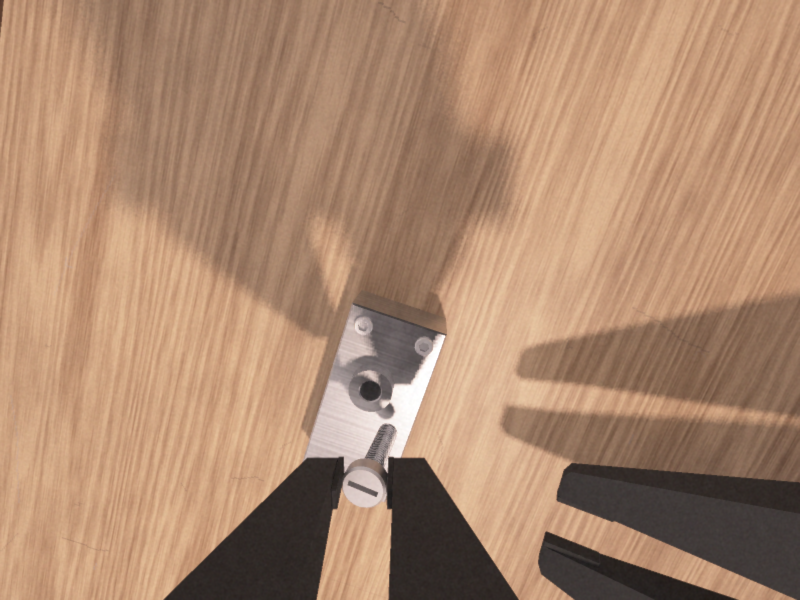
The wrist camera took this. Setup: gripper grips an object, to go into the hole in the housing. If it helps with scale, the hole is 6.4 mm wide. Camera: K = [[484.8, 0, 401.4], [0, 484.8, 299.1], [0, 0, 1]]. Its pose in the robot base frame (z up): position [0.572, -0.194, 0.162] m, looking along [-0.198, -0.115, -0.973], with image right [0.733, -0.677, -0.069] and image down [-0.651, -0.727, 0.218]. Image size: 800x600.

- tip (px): [388, 431]
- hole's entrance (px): [370, 391]
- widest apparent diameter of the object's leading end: 19 px
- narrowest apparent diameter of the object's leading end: 17 px
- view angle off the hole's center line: 25 deg
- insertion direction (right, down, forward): [0.07, -0.22, 0.97]
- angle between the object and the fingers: 11 deg
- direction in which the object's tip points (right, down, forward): [0.18, -0.21, 0.96]
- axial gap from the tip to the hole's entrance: 1.4 mm
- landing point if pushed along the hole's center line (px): [388, 429]
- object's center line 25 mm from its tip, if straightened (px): [378, 479]
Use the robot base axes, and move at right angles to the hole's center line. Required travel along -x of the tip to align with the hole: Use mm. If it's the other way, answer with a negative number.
-4.4
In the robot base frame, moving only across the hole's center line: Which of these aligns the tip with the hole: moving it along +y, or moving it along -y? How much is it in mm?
+y, 12.8 mm
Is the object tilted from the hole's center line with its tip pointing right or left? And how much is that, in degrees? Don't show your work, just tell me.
right, 7 deg
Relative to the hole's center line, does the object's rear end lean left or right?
left
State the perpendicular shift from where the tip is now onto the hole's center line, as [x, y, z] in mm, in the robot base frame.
[4.4, 12.8, 0.0]
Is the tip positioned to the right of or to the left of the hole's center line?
right
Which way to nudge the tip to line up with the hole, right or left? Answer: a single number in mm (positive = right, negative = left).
-8.3
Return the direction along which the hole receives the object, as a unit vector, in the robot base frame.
[0.00, 0.00, -1.00]
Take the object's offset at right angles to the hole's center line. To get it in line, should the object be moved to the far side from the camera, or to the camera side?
To the camera side, 10.7 mm.
